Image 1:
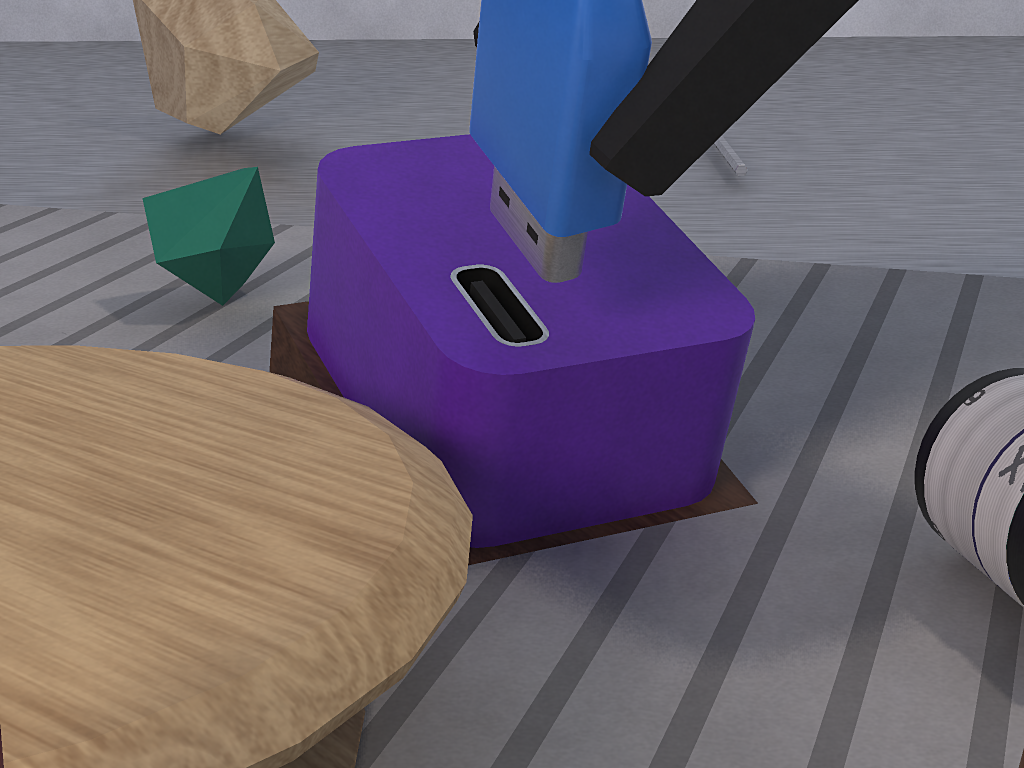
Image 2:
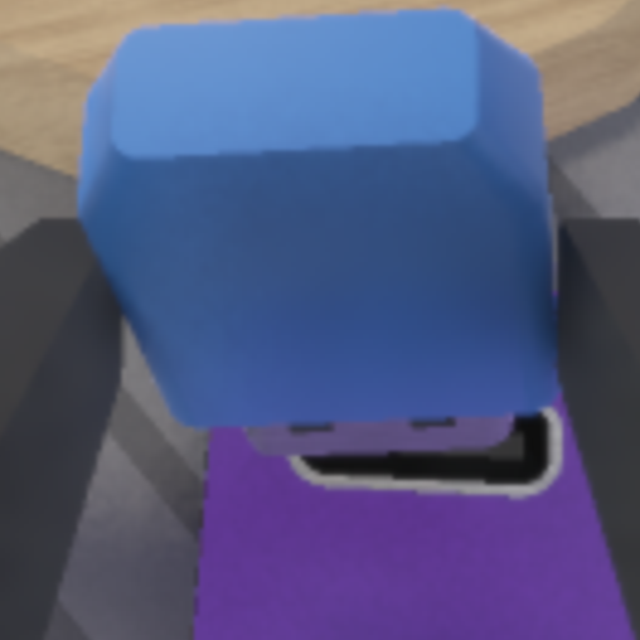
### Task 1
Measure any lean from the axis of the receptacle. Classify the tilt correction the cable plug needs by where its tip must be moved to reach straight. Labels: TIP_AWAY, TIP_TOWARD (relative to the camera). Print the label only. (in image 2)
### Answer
TIP_AWAY
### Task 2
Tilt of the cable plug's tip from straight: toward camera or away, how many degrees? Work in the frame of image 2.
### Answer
Toward, 5°
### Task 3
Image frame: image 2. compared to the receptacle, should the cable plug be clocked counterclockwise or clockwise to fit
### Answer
clockwise
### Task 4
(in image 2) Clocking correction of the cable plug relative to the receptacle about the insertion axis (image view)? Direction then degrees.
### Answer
CW 3 deg
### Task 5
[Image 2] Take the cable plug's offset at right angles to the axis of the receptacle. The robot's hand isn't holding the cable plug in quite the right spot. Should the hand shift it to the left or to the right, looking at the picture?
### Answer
It should shift it to the right.
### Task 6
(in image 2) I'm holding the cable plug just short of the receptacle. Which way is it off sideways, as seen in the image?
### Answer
Left.
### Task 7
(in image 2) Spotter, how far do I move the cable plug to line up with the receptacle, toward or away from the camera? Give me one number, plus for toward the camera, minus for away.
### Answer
-2.2 mm
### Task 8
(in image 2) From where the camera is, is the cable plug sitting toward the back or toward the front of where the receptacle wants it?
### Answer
front
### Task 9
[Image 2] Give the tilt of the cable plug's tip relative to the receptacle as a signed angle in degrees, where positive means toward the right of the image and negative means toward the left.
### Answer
+7°
